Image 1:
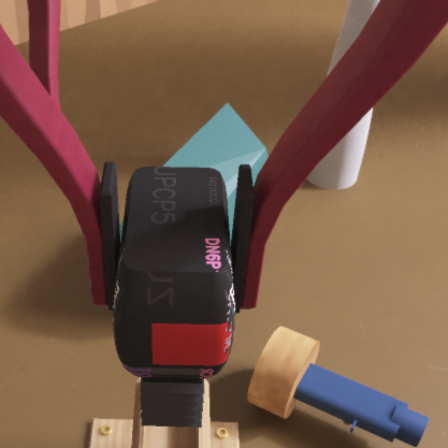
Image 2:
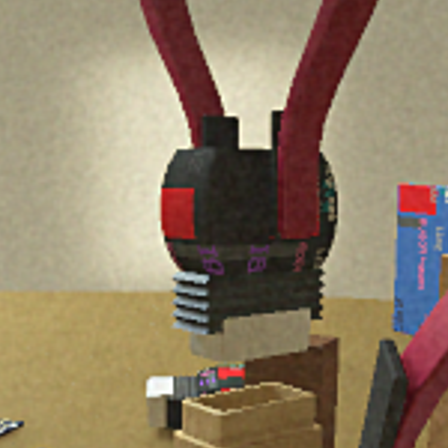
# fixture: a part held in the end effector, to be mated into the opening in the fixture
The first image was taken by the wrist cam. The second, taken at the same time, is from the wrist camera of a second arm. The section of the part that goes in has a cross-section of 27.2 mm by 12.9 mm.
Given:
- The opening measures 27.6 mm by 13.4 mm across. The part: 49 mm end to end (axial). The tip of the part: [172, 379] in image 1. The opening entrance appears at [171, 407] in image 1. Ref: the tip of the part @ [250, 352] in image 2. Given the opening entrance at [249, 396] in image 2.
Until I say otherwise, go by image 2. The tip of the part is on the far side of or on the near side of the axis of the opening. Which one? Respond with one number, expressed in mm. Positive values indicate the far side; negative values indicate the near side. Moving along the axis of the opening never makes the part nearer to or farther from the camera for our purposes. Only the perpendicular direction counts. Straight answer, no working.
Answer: 0.0
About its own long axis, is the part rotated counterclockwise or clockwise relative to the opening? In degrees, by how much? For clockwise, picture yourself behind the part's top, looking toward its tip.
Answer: 0 degrees
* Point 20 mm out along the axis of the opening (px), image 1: [172, 355]
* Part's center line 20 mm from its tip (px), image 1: [173, 322]
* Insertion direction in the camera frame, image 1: [0.00, 0.69, 0.72]
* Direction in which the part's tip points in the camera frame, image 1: [0.00, 0.69, 0.72]
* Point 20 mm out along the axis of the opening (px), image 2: [250, 316]
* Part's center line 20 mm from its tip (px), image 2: [251, 270]
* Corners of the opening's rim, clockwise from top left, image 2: [188, 400], [273, 383], [309, 394], [223, 412]
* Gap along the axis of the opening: 11.2 mm
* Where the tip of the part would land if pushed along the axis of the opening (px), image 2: [249, 396]
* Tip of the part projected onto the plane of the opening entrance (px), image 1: [171, 407]
